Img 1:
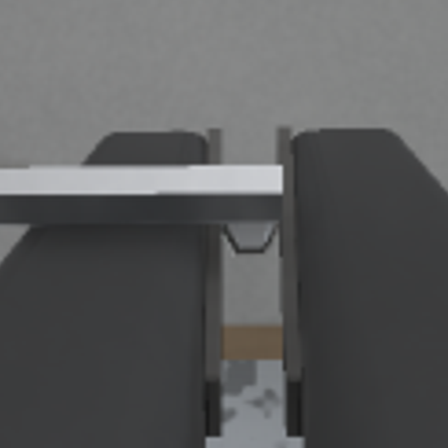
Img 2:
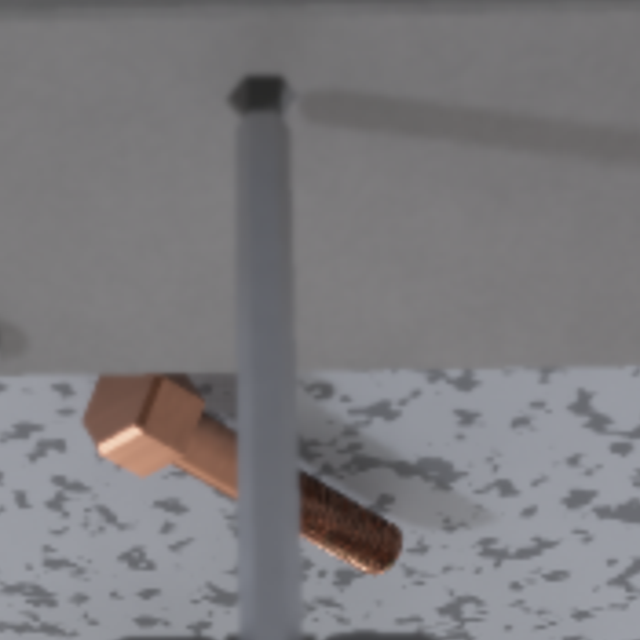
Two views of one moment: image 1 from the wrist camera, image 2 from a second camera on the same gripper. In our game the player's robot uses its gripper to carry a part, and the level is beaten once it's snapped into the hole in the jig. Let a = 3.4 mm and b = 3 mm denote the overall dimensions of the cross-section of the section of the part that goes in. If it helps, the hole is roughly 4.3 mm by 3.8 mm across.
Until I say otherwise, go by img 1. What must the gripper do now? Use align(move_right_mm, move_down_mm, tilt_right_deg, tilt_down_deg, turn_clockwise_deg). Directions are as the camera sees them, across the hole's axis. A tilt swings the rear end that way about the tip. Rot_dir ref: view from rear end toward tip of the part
align(-0.1, -0.1, 0, 0, 0)
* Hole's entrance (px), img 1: (249, 229)
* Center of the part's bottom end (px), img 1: (250, 229)
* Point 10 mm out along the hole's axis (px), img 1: (248, 223)
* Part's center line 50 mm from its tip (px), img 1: (250, 193)
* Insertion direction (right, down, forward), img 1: [0.06, 0.12, 0.99]
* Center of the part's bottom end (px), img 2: (262, 126)
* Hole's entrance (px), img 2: (264, 99)
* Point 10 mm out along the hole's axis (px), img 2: (266, 225)
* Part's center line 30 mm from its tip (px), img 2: (269, 539)
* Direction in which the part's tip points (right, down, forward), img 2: [-0.02, -0.89, 0.45]
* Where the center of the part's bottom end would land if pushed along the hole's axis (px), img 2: (262, 98)
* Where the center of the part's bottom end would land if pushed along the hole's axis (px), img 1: (250, 230)
